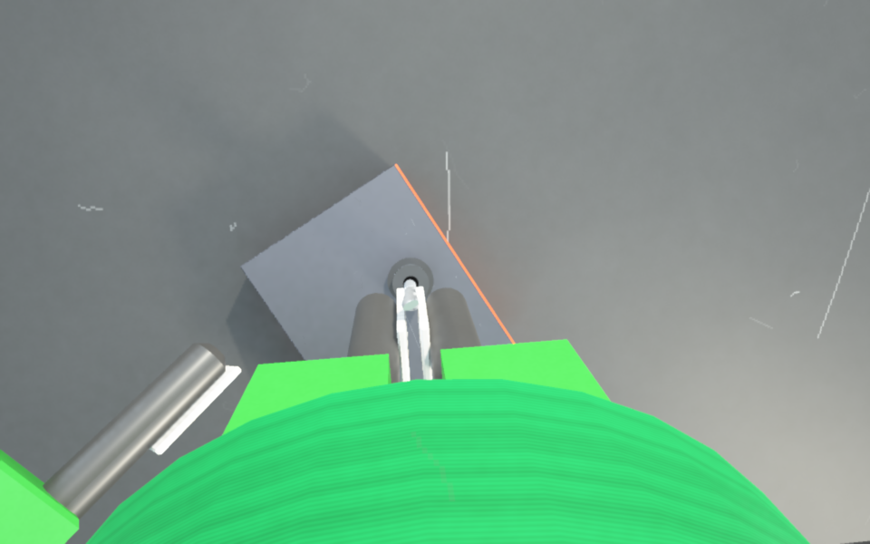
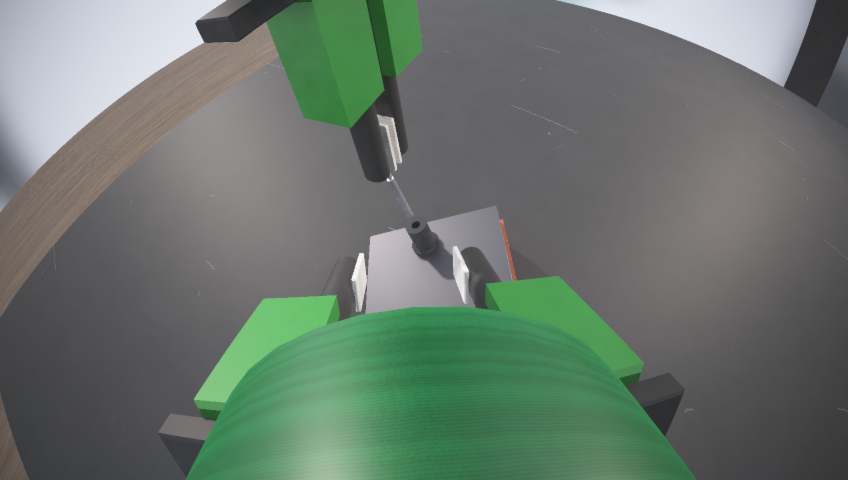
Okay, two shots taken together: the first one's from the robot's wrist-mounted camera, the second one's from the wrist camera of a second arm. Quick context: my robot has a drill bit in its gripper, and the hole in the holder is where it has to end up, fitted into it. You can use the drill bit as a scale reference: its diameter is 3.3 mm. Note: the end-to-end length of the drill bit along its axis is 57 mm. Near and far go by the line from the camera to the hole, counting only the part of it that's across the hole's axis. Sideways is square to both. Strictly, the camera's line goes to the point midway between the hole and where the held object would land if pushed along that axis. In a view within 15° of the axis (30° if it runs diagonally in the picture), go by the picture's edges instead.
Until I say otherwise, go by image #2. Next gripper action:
It's lined up and straight, so slide it straight in.
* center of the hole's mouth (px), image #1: (410, 283)
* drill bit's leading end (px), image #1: (410, 285)
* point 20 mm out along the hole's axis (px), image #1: (411, 288)
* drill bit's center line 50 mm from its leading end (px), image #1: (410, 301)
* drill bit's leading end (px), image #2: (410, 215)
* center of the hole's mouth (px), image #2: (415, 224)
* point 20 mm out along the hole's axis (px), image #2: (401, 197)
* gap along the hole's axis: 7.5 mm
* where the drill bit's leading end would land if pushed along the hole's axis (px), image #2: (415, 225)
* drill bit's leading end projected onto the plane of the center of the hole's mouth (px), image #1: (409, 283)

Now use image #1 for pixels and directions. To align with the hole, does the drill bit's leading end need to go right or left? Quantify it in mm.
right, 0.3 mm
